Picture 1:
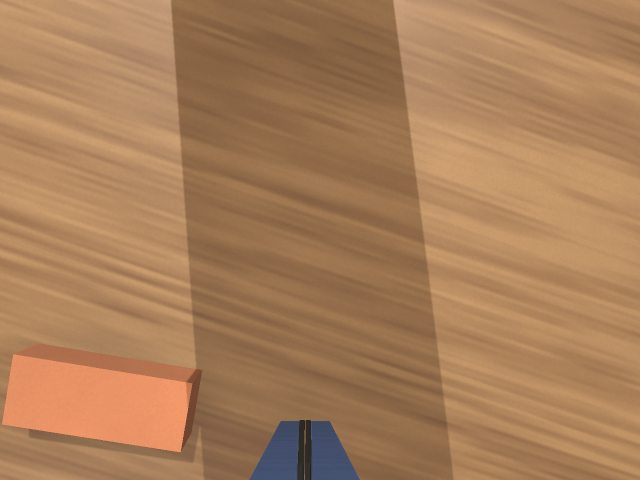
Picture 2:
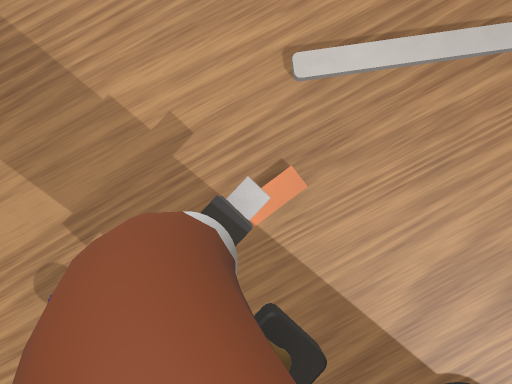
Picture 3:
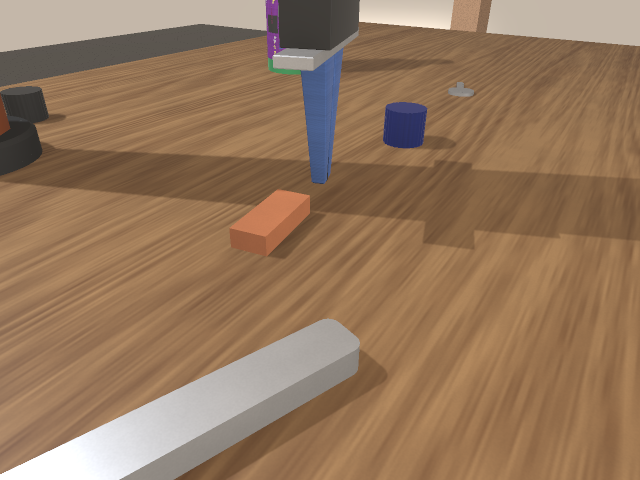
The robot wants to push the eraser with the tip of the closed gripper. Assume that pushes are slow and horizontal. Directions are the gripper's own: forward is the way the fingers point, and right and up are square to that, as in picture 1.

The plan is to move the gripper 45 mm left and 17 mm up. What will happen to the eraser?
It slides, and turns counterclockwise by about 15° (seen from above).

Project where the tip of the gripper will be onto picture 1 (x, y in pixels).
[158, 377]

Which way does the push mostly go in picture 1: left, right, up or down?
left

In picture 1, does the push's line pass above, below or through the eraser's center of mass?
Above it
